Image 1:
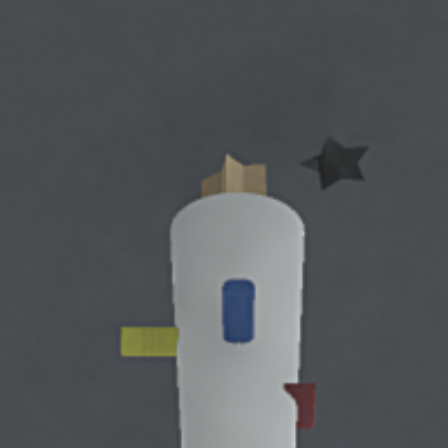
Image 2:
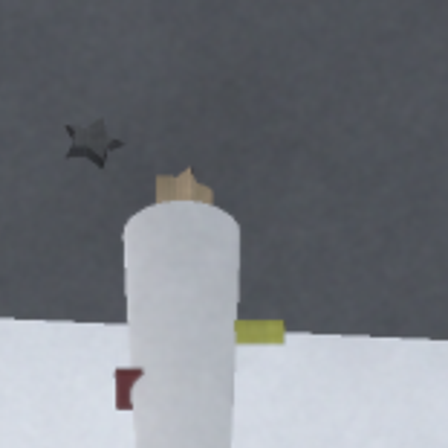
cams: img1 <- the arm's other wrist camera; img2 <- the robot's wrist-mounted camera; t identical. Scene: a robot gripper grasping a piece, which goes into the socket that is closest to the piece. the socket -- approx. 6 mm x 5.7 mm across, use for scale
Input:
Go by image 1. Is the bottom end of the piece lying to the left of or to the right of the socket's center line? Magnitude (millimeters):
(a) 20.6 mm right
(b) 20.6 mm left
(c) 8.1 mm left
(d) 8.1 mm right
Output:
c
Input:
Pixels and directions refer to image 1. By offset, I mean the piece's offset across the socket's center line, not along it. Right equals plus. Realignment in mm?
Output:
8.1 mm
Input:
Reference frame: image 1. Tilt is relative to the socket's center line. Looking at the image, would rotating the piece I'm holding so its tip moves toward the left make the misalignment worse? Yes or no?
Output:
No
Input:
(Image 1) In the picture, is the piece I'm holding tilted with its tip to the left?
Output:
No
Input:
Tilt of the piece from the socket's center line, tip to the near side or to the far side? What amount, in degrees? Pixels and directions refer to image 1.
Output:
1° to the far side
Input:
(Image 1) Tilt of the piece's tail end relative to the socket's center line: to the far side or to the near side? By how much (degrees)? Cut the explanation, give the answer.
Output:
1° to the near side
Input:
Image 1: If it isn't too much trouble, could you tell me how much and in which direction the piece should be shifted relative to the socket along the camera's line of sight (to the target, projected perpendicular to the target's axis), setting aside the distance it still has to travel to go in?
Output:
2.7 mm away from the camera
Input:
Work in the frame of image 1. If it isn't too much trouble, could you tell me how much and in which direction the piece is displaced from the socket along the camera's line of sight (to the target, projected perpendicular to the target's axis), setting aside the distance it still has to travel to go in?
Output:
2.7 mm toward the camera
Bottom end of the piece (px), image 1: (236, 179)
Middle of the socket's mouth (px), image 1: (336, 163)
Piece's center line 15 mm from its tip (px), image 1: (237, 312)
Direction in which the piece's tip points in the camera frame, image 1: [0.00, -0.76, 0.65]
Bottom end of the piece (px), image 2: (181, 188)
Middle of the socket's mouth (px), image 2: (92, 143)
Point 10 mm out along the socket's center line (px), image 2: (83, 214)
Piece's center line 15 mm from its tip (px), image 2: (182, 306)
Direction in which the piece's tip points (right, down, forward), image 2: [0.00, -0.76, 0.65]
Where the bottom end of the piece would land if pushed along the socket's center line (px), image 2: (182, 161)
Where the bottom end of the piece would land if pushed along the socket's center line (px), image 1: (235, 147)
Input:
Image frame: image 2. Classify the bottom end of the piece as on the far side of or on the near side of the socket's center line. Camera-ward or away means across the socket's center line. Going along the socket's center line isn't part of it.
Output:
Far side
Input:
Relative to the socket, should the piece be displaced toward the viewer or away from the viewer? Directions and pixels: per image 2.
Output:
Toward the viewer
